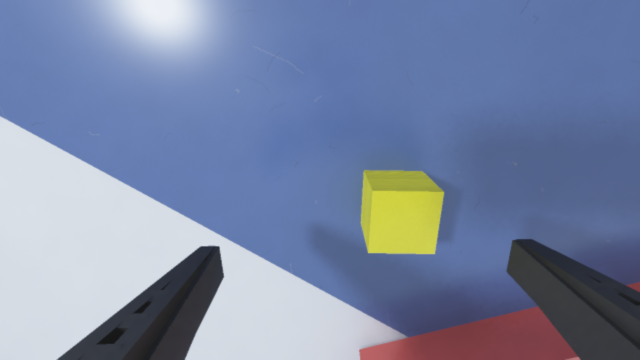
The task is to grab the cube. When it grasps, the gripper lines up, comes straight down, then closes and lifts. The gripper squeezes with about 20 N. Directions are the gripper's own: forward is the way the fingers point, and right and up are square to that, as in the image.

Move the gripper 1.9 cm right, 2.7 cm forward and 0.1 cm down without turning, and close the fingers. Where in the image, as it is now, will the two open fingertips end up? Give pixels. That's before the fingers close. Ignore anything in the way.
[296, 220] and [518, 215]

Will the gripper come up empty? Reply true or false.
false
